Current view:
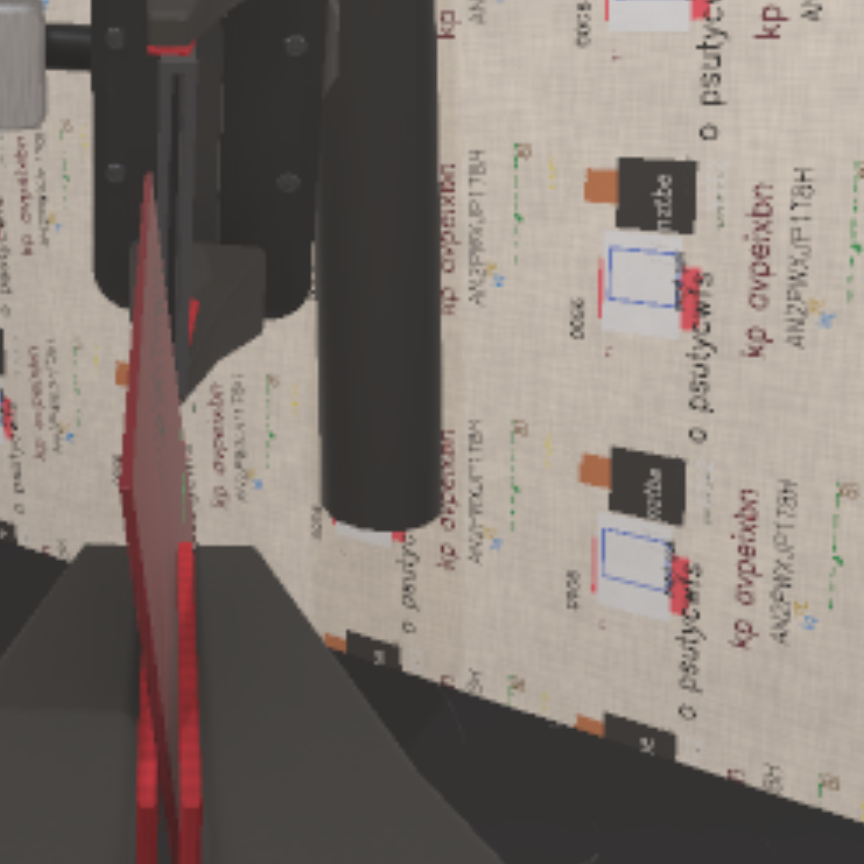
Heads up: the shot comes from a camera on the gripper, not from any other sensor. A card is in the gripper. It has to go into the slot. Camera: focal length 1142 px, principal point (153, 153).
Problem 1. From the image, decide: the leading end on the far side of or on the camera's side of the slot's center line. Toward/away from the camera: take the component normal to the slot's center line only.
far side
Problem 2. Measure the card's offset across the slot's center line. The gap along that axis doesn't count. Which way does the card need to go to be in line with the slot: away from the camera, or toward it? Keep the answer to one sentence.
It needs to go toward the camera.
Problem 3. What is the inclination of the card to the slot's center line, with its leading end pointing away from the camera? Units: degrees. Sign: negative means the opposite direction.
0
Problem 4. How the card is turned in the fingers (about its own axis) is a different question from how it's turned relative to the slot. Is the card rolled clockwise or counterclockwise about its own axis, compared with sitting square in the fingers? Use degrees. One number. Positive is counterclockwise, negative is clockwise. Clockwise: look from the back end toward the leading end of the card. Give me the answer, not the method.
7
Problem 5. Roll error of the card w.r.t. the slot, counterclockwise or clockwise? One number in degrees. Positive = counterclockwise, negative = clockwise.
8
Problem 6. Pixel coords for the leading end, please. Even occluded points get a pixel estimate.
(170, 351)
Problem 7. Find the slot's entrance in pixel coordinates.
(173, 234)
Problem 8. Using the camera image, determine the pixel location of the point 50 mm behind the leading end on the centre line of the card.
(170, 543)
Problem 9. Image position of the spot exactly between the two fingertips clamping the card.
(169, 572)
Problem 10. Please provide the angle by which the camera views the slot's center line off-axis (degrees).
17 degrees
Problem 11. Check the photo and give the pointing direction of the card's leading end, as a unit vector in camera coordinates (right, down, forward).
[0.01, -0.23, 0.97]
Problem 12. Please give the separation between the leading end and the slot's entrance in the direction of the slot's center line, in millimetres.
31.0 mm
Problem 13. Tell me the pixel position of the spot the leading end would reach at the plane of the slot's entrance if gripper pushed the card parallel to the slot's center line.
(170, 279)
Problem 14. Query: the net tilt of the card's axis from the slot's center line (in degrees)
0 degrees
